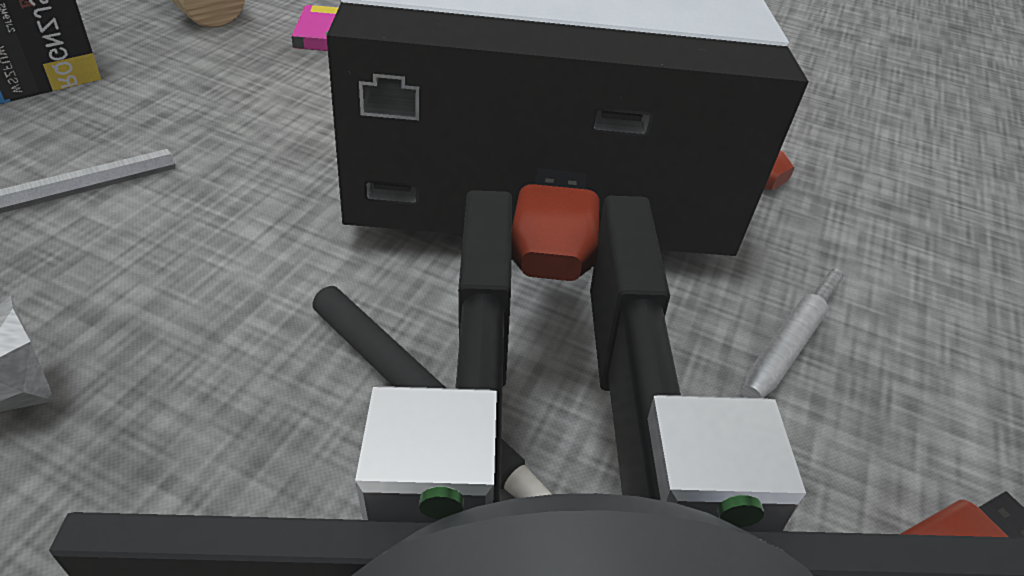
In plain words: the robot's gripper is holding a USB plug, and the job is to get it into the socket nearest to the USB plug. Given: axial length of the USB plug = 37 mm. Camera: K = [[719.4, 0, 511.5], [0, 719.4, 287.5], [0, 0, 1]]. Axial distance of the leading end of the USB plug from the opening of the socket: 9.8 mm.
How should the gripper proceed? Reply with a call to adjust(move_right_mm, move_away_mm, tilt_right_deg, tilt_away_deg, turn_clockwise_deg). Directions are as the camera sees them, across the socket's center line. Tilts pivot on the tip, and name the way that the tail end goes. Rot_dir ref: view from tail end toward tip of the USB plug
adjust(15.9, -6.7, 4, 8, 3)
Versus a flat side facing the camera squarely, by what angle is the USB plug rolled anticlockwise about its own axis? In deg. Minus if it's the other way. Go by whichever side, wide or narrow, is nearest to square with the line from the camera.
0.7
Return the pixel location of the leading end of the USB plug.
x=561, y=178
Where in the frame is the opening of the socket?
x=621, y=122
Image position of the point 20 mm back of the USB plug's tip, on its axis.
x=556, y=222
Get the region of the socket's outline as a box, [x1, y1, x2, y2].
[593, 110, 650, 134]
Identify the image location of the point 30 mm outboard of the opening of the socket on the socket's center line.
x=636, y=197
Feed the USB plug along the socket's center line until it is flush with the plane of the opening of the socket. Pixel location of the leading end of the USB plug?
x=559, y=155
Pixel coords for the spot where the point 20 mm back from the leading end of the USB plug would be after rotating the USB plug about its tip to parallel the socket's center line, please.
x=565, y=231
